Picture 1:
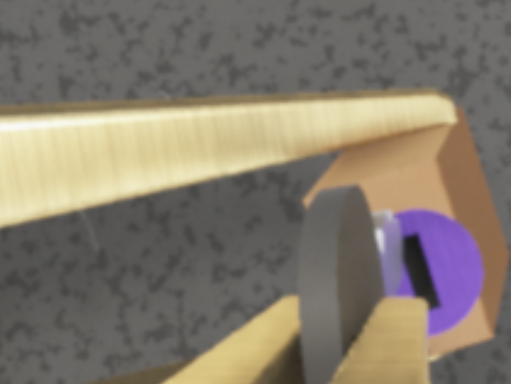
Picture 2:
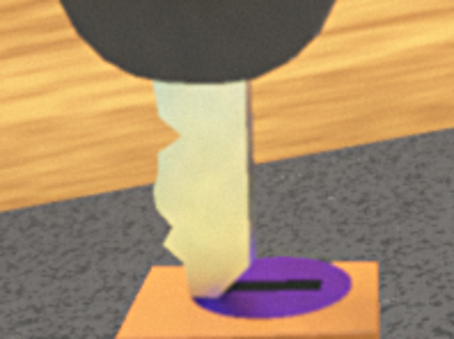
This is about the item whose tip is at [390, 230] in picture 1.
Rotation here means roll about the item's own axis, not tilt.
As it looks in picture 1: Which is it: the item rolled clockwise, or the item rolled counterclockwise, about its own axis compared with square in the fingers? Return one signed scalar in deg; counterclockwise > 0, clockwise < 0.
7.9
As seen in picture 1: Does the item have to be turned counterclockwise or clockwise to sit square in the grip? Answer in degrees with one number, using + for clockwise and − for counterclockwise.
7.9
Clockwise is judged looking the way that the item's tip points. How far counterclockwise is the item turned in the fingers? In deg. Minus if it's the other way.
7.9
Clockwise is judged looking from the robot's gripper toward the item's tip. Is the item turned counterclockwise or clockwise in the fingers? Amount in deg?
counterclockwise, 7.9 degrees
